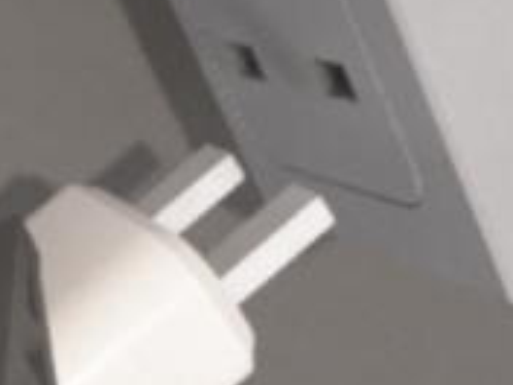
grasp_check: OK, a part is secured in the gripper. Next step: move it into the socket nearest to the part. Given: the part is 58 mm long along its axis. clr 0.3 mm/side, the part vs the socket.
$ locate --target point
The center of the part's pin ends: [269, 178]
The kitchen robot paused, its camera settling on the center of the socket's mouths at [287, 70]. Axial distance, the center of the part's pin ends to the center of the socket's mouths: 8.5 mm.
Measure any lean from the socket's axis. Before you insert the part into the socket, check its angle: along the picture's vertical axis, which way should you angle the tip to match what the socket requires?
Down

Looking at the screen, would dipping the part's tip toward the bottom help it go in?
Yes
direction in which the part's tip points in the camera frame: [0.76, -0.64, 0.13]

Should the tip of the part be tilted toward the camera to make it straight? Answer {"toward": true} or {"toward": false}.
{"toward": false}

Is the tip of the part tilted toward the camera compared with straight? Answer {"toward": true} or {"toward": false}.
{"toward": true}

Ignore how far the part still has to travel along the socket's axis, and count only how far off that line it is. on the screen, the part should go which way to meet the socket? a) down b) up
b

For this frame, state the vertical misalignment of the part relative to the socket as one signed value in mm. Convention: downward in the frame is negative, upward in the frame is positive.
-10 mm

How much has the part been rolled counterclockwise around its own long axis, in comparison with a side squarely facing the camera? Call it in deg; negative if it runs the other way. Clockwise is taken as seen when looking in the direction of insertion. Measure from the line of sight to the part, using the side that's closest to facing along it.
-30

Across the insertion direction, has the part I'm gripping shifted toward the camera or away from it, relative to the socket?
It has shifted away from the camera.
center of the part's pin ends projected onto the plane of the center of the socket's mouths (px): [322, 142]
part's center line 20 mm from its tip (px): [148, 280]

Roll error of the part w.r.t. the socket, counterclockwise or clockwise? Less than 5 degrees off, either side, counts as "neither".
neither
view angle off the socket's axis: 67 degrees
